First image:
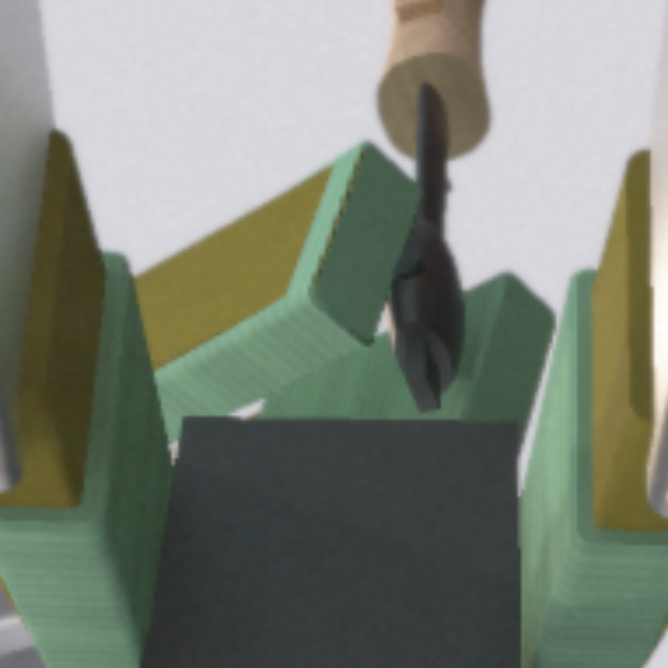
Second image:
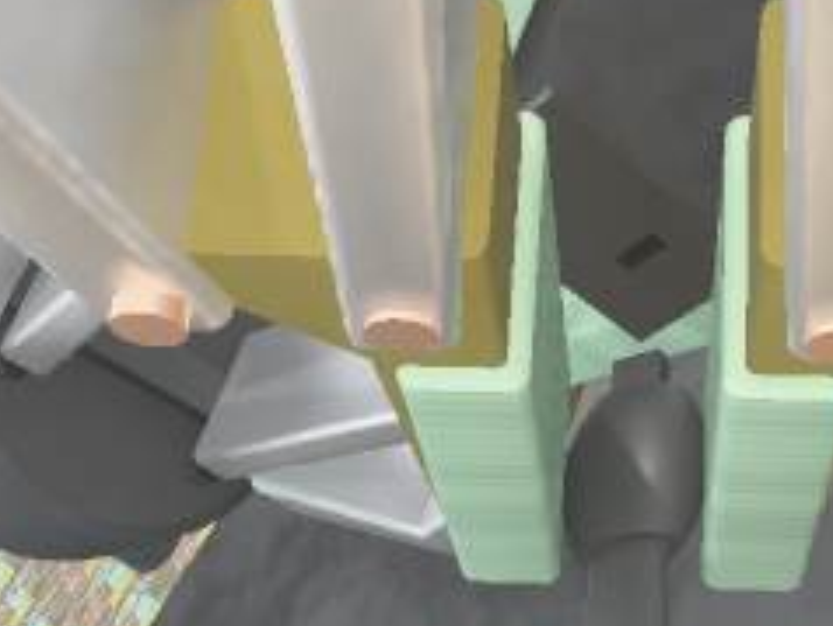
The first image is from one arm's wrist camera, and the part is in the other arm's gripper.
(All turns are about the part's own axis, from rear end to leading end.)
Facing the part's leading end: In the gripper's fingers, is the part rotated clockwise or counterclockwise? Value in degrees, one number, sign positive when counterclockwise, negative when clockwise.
-25.1
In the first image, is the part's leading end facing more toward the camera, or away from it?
toward
